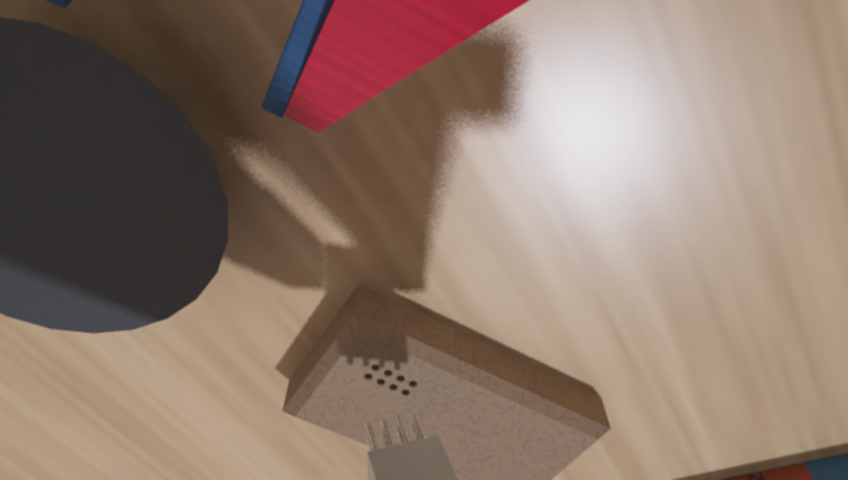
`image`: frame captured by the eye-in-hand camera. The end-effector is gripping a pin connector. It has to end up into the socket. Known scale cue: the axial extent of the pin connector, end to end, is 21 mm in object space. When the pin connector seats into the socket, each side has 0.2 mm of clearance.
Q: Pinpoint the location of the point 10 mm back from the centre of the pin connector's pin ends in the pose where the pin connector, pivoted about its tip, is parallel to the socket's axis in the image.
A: [388, 478]
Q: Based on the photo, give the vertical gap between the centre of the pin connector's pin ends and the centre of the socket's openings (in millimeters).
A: 10 mm
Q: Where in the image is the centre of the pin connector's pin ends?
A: [391, 425]
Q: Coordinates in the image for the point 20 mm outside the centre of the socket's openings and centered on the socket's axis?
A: [386, 479]
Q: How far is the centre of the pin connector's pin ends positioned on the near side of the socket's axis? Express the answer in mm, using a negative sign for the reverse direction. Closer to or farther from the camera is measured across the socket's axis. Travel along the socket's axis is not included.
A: 1
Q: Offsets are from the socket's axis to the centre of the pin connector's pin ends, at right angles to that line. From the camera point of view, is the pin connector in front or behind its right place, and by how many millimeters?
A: In front, 1 mm
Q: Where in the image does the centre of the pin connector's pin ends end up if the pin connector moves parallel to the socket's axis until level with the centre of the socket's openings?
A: [392, 378]
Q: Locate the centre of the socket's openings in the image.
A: [390, 380]
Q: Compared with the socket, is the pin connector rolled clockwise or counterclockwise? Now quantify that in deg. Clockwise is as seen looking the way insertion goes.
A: counterclockwise, 30°
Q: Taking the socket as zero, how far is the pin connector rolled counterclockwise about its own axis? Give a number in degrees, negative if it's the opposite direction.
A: 30
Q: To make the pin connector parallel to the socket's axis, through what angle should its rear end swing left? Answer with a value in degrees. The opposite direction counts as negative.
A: 17
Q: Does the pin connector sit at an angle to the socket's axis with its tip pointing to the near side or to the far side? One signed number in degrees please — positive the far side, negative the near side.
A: 4
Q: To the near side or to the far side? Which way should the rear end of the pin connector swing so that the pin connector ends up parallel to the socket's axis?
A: far side
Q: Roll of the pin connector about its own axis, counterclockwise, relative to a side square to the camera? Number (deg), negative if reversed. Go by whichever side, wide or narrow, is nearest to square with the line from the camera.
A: -14
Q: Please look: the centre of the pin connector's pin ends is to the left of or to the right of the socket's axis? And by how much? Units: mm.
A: 0 mm
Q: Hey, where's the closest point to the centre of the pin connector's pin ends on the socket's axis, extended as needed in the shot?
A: [388, 427]
